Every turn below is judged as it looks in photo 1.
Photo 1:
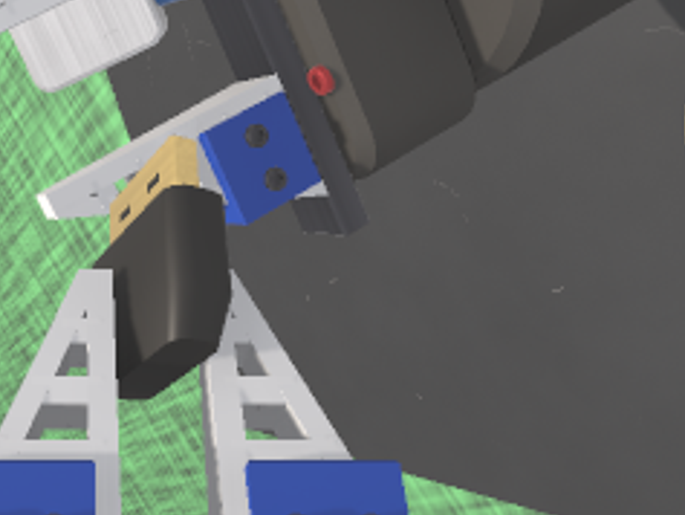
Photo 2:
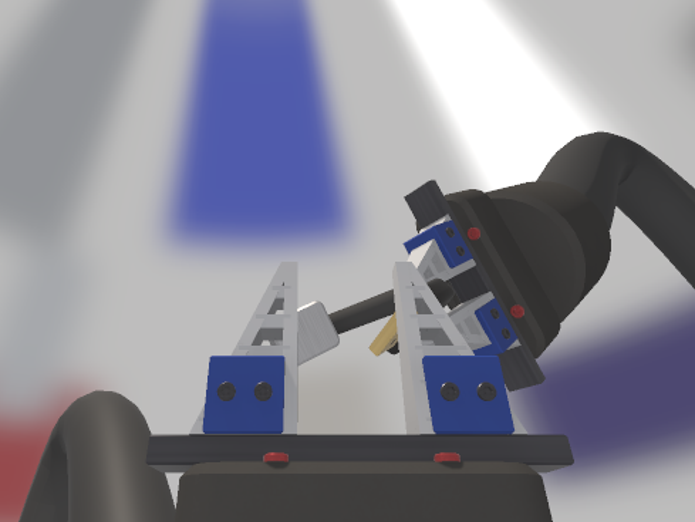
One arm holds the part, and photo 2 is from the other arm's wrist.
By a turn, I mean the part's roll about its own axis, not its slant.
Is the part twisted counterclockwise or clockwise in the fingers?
clockwise
